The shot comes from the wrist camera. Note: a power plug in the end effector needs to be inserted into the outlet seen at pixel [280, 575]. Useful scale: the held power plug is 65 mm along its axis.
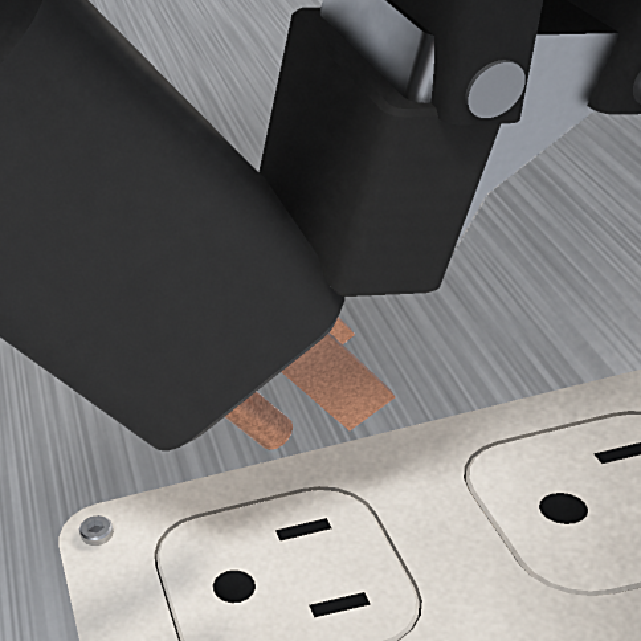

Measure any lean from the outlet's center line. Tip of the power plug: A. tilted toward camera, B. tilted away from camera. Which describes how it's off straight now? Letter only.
B
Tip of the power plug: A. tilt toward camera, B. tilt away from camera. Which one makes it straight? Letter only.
A
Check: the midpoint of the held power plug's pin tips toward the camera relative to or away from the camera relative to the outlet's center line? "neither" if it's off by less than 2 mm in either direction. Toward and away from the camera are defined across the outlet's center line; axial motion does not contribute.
away
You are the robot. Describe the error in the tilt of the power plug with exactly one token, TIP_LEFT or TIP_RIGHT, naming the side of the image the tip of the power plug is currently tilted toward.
TIP_RIGHT
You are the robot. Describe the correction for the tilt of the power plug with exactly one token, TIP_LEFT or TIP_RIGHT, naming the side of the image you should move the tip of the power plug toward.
TIP_LEFT
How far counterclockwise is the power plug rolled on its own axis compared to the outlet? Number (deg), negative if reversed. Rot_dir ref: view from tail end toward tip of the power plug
0
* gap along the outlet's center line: 15.5 mm
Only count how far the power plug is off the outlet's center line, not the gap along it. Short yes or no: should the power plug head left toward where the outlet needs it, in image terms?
Yes
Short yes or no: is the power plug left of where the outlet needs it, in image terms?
No
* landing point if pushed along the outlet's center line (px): (318, 492)
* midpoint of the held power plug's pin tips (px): (317, 405)
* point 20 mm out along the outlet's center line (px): (274, 462)
